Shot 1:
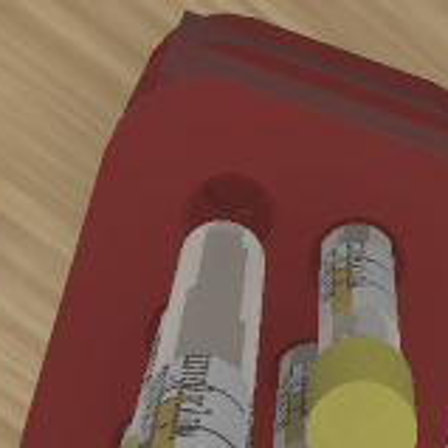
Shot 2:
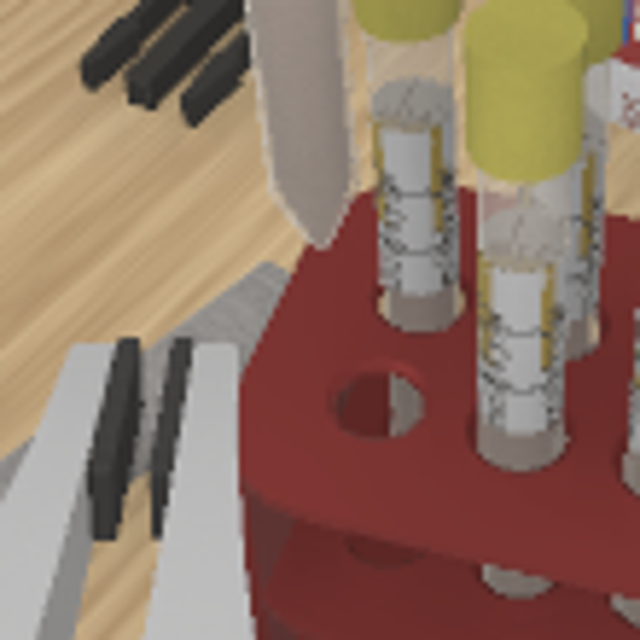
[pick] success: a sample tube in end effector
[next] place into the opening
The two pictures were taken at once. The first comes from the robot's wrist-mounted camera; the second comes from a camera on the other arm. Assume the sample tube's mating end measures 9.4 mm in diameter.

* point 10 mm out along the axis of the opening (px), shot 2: [374, 342]
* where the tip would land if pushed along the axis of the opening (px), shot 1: [237, 183]
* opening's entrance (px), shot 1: [231, 222]
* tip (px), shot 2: [320, 241]
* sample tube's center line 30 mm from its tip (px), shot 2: [296, 15]
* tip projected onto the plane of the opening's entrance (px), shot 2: [336, 395]
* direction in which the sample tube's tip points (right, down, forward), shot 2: [0.07, 0.68, 0.73]
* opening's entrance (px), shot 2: [378, 399]
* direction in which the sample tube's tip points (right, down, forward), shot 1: [-0.01, -0.46, 0.89]
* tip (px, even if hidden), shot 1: [226, 240]

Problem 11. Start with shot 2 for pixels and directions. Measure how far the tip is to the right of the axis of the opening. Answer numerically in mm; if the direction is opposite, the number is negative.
-4.9

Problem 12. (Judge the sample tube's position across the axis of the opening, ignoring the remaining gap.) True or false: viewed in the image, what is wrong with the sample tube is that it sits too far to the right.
False
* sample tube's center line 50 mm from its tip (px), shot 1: [200, 400]

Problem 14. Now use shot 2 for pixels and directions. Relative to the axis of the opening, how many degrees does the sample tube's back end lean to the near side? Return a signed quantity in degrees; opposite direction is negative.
-1
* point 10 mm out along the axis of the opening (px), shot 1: [226, 244]
